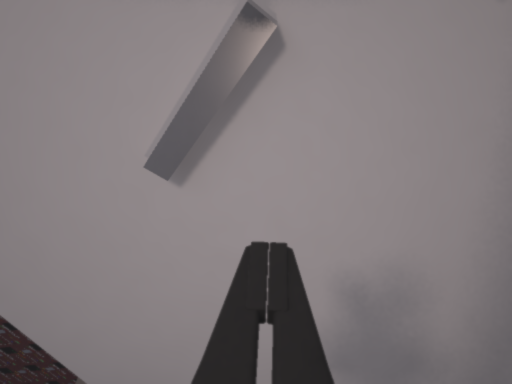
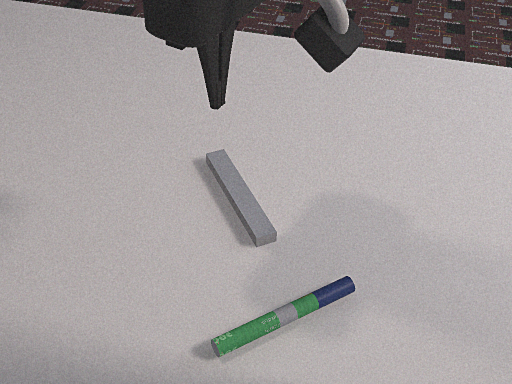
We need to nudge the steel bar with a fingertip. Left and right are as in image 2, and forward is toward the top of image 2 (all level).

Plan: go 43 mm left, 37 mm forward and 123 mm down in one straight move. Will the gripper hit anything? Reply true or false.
false
